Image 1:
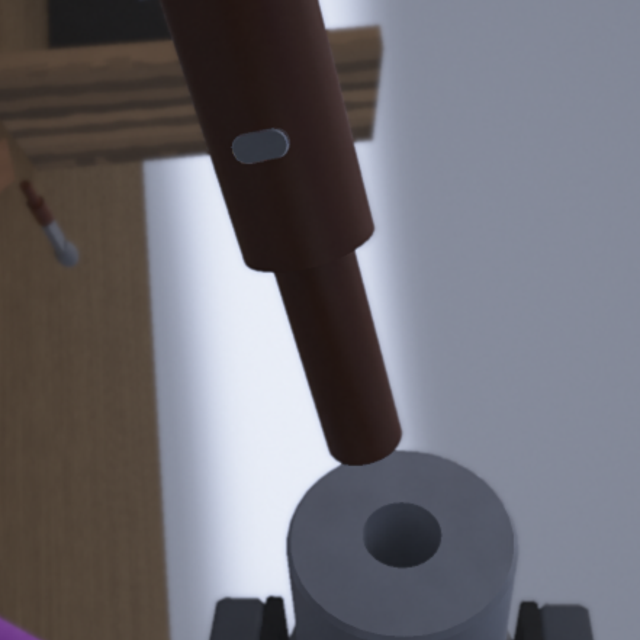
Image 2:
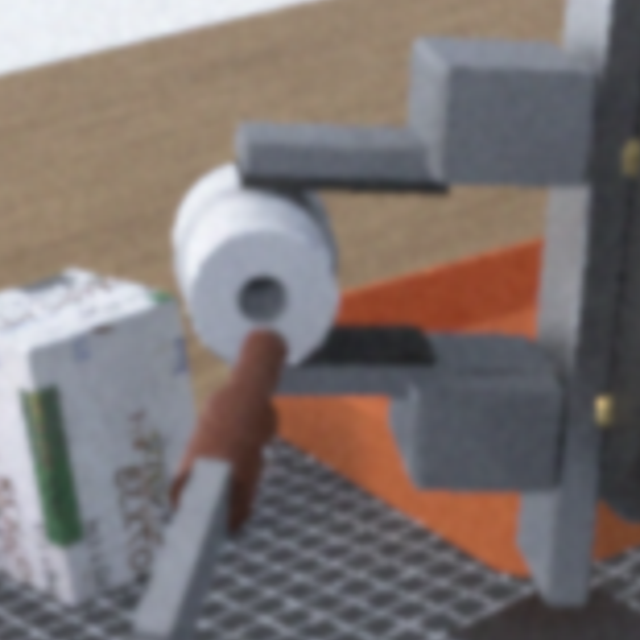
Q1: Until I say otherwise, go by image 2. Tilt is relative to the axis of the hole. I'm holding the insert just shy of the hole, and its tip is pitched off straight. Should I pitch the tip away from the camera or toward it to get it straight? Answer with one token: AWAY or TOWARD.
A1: AWAY

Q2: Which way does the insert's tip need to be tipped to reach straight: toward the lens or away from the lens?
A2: Away from the lens, by 10.8°.

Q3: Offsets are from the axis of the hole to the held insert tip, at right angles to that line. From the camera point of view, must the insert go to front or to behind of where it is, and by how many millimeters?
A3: To front, 2.6 mm

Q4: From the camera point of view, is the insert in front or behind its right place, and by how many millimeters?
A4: Behind, 2.6 mm

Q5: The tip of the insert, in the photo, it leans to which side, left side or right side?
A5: right
